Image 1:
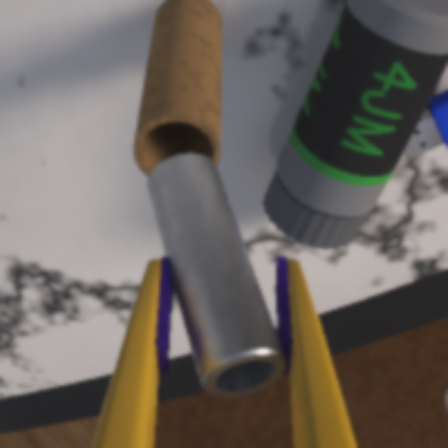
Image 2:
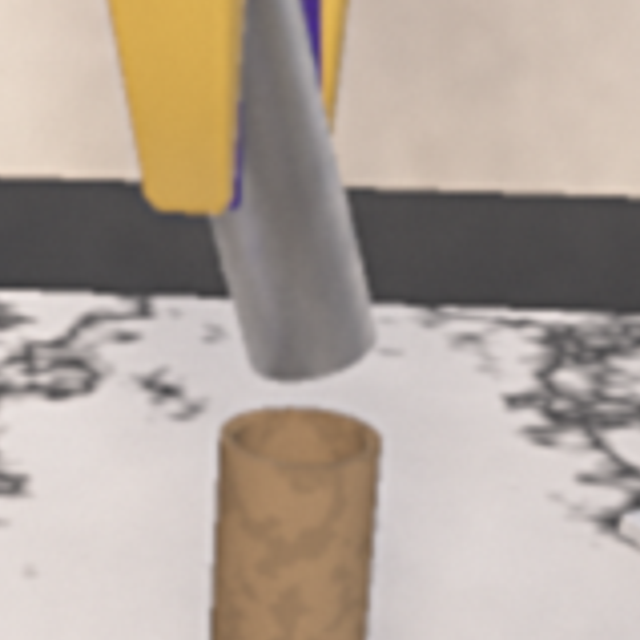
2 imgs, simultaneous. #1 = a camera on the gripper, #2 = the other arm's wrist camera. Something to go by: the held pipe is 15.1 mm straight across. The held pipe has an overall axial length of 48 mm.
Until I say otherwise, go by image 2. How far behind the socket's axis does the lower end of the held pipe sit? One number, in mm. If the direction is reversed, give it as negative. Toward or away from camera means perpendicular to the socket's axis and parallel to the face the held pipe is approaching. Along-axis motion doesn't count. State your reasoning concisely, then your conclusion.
Image 2: tip at (312, 347), socket at (299, 436)
Image 1: tip at (182, 180), socket at (176, 152)
Let g be the gap along the axis, d the offset away from image 2's camera, and s the offset to the right in image 2
s ≈ 0.8 mm
In image 2 it looks 10.4 mm out along the axis: 0.92 g + 0.38 d = 10.4
In image 1 it looks 1.7 mm across the axis (right is positive): -0.88 d - 0.48 s = 1.7
Solving: g = 12.3 mm, d = -2.4 mm
Answer: -2.4

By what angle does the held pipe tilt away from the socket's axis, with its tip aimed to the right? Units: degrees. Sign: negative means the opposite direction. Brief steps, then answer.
Tip at (312, 347)
30 mm back along its center line: (255, 119)
If it were straight, that would be at (328, 97)
The difference has a component of 70.8 px to the left
At about 9.12 px/mm, that's 70.8 / 9.12 = 7.8 mm
Its back end leans asin(7.8 / 30) = 15° that way, so its tip points to the right
Answer: 15

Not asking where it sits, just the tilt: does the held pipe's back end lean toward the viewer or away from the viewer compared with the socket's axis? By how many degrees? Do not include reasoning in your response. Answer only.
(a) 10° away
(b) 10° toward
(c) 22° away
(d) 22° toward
b

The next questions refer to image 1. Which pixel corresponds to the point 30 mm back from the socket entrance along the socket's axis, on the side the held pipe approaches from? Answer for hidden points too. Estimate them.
(169, 241)

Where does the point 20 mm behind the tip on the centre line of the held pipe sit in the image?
(205, 253)

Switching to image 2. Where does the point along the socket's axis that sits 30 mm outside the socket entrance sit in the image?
(314, 196)

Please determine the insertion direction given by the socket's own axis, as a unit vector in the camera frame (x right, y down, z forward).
[0.03, 0.92, 0.39]

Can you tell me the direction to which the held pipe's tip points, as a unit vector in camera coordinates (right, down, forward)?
[0.32, 0.83, 0.46]

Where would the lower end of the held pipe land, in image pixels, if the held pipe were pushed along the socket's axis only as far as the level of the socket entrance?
(306, 444)

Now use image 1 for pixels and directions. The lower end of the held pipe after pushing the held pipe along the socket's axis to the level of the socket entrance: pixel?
(185, 146)
